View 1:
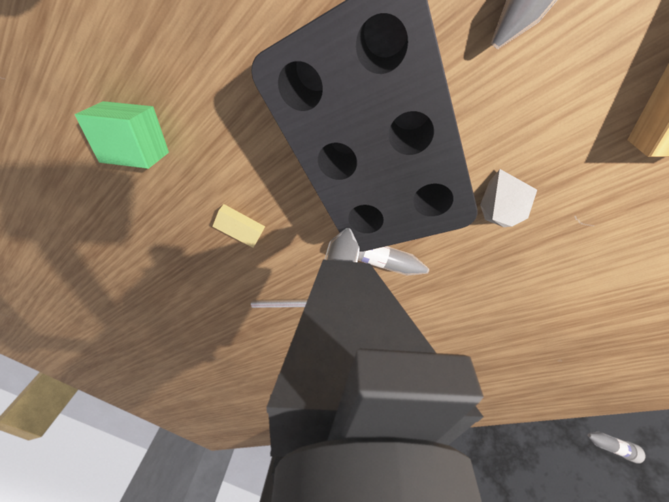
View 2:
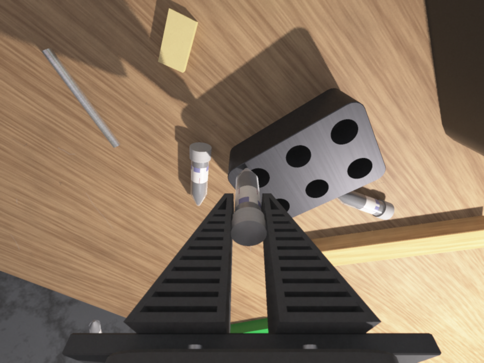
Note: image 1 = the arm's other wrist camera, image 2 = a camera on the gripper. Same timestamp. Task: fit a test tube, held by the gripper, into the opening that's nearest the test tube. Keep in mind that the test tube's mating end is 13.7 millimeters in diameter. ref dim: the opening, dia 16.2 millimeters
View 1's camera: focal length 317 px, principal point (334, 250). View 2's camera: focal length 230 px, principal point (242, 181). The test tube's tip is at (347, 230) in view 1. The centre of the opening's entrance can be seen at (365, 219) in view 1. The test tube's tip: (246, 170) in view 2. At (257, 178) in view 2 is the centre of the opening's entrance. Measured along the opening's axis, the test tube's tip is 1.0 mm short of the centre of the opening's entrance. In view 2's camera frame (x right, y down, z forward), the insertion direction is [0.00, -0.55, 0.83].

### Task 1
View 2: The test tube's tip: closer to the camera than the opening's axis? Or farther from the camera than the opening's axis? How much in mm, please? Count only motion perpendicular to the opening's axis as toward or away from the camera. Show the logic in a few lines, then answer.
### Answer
View 2: leading end at (246, 170), opening at (257, 178)
View 1: leading end at (347, 230), opening at (365, 219)
Let g be the gap along the axis, d the offset away from view 2's camera, and s the offset to the right in view 2
s ≈ -7.2 mm
In view 2 it looks -6.1 mm out along the axis: 0.54 g + 0.84 d + 0.04 s = -6.1
In view 1 it looks -7.4 mm across the axis (right is positive): 1.0 d - 0.04 s = -7.4
Solving: g = 1.2 mm, d = -7.7 mm
=> closer, 7.7 mm
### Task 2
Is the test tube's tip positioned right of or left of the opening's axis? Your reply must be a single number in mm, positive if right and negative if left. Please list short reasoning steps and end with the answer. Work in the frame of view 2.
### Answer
Leading end at (246, 170), opening at (257, 178)
Gap along the axis ≈ 1.0 mm
Pushed straight in, it lands at (246, 169)
Its miss has a component of 10.6 px left
Scale that way ≈ 1.49 px/mm
Offset = 10.6 / 1.49 = 7.1 mm
=> -7.1
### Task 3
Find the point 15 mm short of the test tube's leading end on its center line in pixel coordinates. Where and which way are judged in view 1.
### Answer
(342, 252)
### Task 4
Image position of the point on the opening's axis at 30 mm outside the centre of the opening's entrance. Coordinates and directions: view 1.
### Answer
(357, 265)
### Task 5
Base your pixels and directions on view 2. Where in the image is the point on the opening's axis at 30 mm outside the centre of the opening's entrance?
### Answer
(260, 206)
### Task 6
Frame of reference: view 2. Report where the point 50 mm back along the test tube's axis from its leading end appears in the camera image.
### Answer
(248, 223)
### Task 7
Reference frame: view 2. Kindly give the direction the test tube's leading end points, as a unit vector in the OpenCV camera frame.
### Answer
[0.00, -0.55, 0.83]
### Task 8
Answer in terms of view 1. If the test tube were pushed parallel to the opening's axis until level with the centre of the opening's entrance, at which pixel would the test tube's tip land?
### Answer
(348, 229)
